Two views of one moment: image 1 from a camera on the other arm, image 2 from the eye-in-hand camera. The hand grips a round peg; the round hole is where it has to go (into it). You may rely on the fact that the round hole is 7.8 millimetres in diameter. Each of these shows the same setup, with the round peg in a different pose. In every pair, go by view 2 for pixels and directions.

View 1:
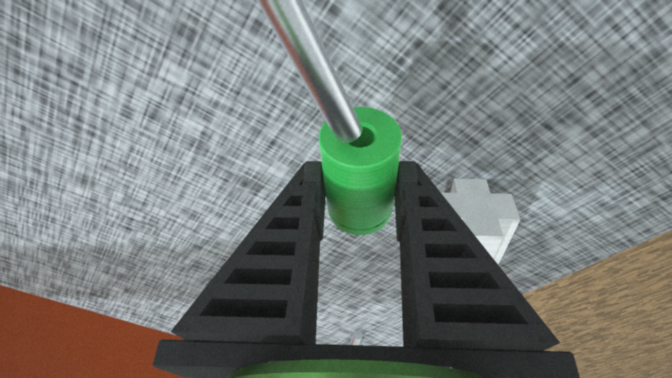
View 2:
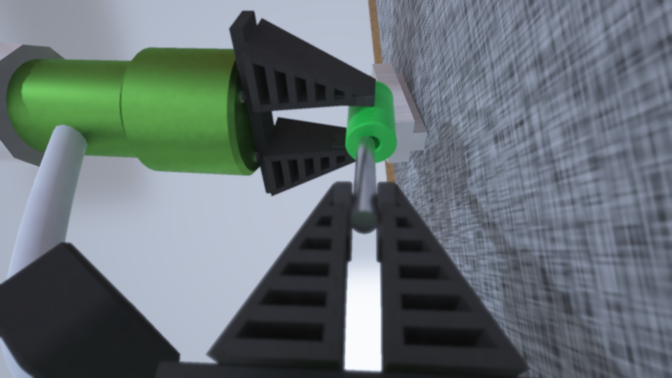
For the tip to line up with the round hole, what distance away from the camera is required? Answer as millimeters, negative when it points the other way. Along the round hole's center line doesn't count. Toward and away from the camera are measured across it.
2.9
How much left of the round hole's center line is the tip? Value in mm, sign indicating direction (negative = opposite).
2.3
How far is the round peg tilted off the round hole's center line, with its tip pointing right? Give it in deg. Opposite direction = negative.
0.0
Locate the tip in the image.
[365, 144]
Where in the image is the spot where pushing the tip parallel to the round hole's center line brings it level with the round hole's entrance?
[365, 139]

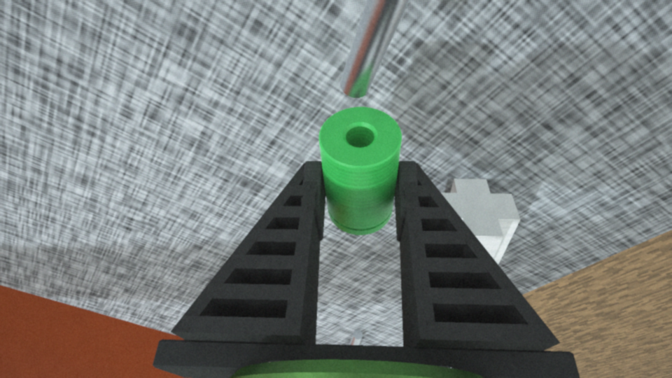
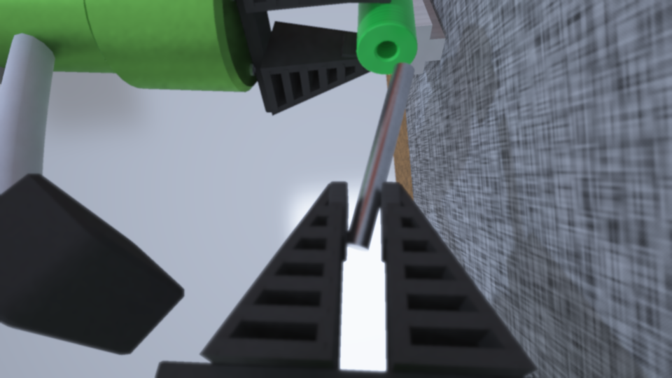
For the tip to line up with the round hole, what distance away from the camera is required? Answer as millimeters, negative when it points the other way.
0.7
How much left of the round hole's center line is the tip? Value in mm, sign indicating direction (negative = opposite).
-5.7
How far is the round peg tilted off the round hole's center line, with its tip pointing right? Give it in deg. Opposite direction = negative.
15.4
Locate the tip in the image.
[404, 69]
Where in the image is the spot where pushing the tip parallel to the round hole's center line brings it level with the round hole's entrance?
[402, 47]

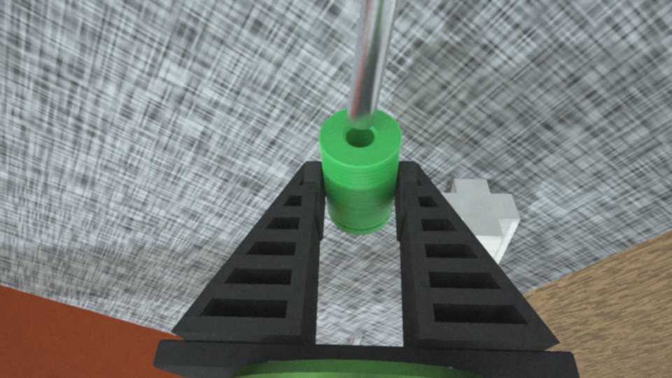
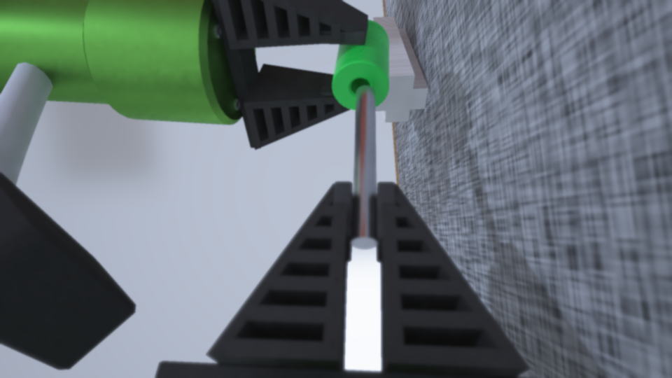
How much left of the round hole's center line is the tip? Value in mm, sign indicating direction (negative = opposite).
-2.2
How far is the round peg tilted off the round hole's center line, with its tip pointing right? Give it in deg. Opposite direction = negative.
-2.4
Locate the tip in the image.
[365, 93]
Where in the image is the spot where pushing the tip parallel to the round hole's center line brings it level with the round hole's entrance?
[366, 88]

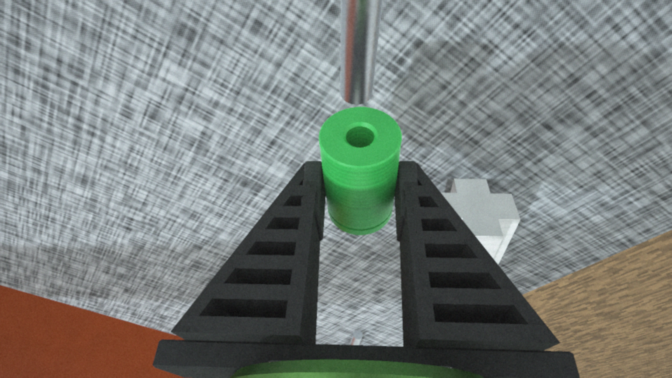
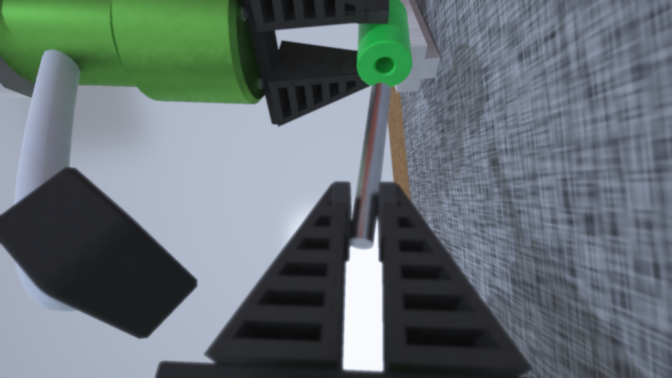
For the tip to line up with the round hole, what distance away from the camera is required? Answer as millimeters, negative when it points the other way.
1.0
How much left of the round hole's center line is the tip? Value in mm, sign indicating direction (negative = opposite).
1.7
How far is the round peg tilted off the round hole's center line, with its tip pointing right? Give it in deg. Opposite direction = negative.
6.1
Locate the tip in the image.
[381, 90]
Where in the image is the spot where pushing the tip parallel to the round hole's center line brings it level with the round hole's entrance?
[380, 64]

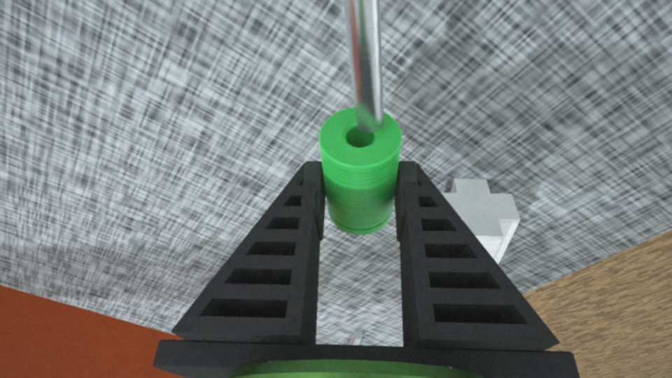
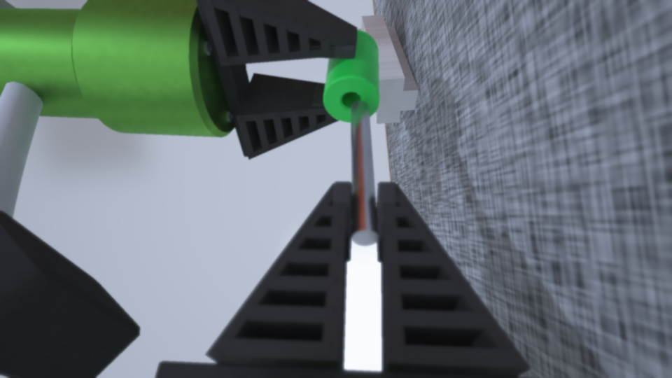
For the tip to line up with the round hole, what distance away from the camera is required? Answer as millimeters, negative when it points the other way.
-2.6
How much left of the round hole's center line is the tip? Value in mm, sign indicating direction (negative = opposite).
-3.5
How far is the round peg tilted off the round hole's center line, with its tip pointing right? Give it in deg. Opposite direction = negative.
-2.3
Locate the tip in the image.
[359, 108]
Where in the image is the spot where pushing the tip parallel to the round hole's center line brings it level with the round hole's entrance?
[359, 107]

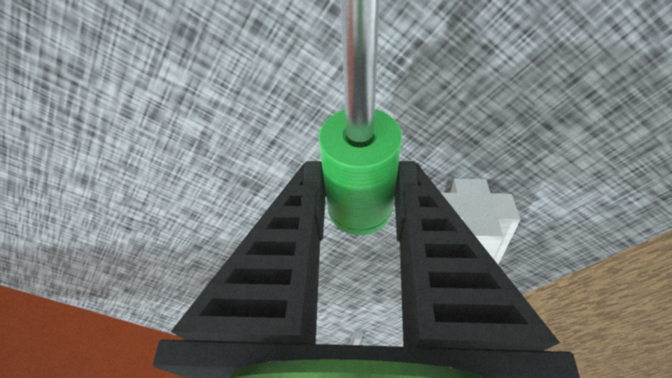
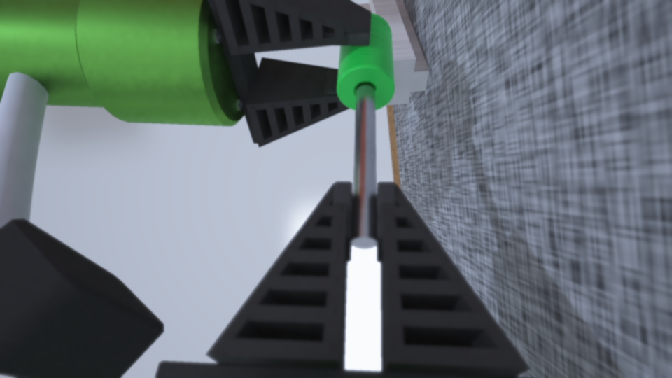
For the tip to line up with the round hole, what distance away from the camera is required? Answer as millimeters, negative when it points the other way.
0.0
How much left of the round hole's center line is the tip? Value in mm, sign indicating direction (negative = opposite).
0.0
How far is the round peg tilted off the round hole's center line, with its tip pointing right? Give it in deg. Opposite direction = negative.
0.0
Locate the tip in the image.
[365, 93]
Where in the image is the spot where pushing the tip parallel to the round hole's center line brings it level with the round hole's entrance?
[365, 91]
